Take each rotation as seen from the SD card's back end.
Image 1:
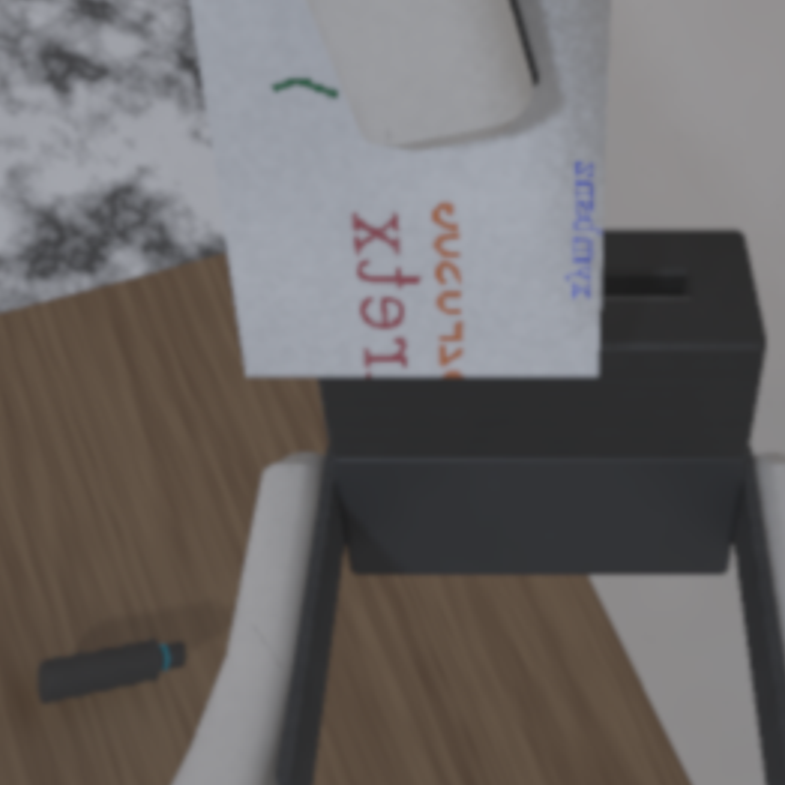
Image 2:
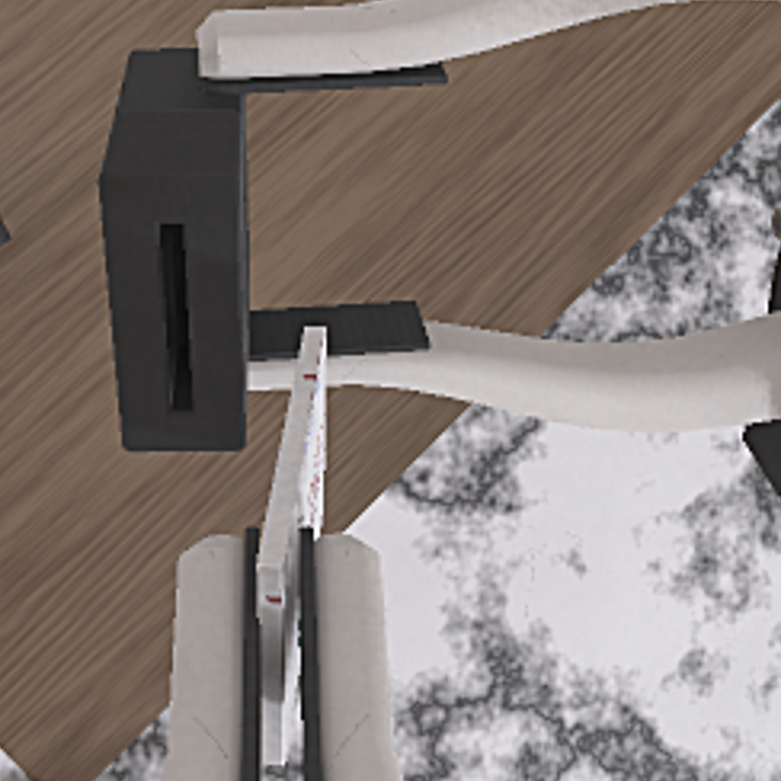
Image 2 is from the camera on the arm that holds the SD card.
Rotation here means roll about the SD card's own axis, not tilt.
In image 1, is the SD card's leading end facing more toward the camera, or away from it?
Away

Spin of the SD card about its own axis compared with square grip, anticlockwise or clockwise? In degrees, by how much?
0 deg
